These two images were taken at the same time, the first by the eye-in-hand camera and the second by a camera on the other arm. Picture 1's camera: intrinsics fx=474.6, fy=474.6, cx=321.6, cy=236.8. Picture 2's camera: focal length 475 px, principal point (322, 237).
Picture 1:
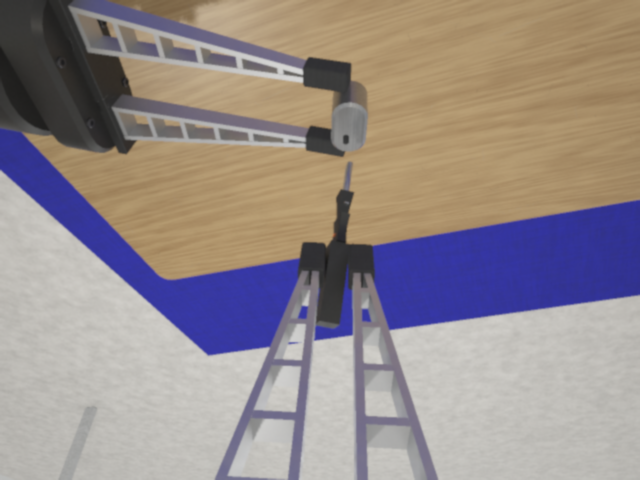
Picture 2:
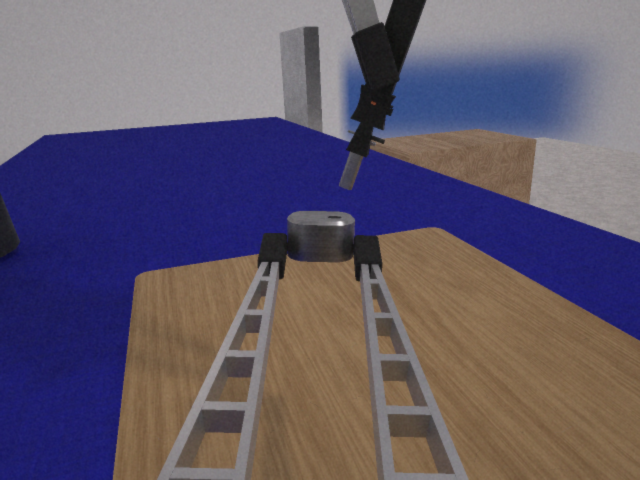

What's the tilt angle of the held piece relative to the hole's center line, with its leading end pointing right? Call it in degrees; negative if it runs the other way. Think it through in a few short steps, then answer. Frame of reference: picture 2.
Leading end at (345, 187)
50 mm back along its center line: (389, 60)
If it were straight, that would be at (350, 53)
The difference has a component of 38.1 px right
At about 2.8 px/mm, that's 38.1 / 2.8 = 13.6 mm
Its rear end leans asin(13.6 / 50) = 16° that way, so its leading end points left
Answer: -16
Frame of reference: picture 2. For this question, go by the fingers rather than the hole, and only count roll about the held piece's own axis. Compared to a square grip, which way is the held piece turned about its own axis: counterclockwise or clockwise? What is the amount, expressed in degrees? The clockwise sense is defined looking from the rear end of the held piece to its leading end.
13 degrees clockwise
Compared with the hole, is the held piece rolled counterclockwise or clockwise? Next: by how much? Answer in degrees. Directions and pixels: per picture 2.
14 degrees clockwise
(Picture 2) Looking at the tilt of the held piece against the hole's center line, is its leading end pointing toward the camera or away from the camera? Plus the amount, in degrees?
5 degrees away
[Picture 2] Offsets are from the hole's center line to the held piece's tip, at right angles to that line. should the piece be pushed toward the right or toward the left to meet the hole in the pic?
toward the left
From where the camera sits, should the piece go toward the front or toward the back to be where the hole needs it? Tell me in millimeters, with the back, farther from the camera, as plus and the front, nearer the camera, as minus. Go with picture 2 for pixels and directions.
-2.1 mm
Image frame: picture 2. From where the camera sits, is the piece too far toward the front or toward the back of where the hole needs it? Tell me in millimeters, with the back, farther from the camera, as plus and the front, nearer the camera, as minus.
+2.1 mm
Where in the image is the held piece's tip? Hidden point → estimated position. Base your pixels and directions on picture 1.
(349, 164)
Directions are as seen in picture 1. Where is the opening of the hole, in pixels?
(345, 139)
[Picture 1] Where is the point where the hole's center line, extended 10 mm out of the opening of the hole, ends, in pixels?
(345, 154)
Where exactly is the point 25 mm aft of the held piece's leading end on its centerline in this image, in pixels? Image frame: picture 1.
(342, 215)
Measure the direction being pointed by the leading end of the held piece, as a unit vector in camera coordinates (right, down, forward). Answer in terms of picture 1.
[0.14, -0.92, 0.37]
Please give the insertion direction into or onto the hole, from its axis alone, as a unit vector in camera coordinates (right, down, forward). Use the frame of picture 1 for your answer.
[0.05, -0.79, 0.61]
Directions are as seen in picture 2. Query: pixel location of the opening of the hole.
(334, 217)
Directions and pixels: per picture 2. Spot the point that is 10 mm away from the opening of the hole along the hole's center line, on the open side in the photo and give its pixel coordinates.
(335, 193)
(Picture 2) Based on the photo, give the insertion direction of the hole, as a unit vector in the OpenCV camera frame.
[-0.02, 0.94, 0.35]
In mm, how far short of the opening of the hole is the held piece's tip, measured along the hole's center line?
11.9 mm
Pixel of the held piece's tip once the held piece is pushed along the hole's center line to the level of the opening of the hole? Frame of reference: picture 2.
(343, 215)
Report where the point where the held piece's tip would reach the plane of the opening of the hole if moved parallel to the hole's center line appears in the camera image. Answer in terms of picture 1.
(349, 146)
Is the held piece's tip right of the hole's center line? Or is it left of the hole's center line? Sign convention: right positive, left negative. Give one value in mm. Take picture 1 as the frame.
+1.9
